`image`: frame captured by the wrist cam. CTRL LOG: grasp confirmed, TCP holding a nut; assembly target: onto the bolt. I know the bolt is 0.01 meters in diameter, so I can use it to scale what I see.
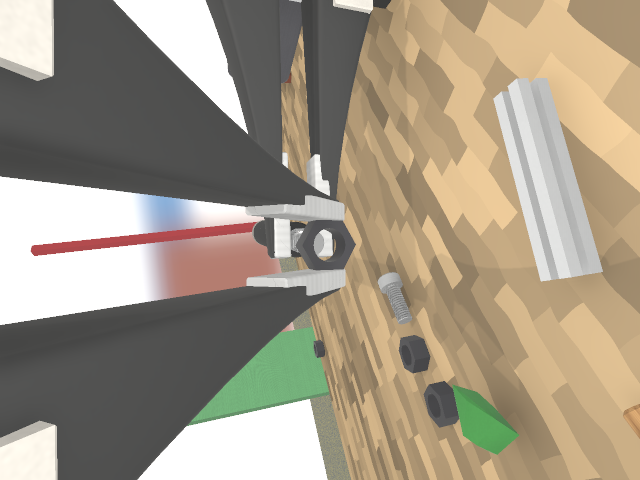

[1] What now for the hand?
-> Swing the nut's tail end 4° down in the image, pivoting on its leading end. Then slide it straight on.
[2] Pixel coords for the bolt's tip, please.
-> (312, 243)
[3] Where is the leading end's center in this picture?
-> (321, 245)
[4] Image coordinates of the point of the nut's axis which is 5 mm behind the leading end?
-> (326, 245)
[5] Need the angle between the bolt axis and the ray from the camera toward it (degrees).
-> 18
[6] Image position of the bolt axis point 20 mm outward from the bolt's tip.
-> (331, 247)
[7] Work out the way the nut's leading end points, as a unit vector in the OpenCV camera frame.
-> [-0.32, 0.01, 0.95]
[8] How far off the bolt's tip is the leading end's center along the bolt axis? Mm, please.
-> 10.0 mm
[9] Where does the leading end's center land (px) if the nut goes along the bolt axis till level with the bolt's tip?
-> (312, 243)
